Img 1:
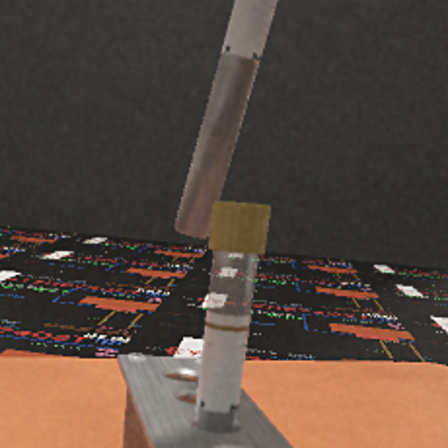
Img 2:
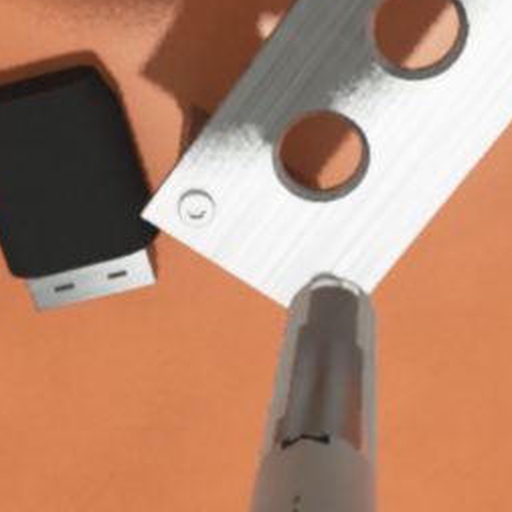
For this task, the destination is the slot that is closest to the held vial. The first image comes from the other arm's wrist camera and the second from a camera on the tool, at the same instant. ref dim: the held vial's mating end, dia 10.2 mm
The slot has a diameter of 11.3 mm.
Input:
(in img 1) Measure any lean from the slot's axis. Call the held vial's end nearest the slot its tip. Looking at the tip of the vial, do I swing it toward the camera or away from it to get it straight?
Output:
Toward

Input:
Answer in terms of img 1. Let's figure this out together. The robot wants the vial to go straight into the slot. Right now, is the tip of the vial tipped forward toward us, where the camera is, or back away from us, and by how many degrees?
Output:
Back away from us, 3 degrees.

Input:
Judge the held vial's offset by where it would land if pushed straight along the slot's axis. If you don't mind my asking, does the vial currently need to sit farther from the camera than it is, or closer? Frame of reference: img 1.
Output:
closer

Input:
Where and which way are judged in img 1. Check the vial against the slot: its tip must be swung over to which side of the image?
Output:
Right

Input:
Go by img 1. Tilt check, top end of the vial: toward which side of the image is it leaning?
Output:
Right

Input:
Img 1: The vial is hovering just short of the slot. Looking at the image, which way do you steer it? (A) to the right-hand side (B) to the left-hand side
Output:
A

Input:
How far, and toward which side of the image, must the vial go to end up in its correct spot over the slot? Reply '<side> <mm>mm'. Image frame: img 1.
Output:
right 2.0mm
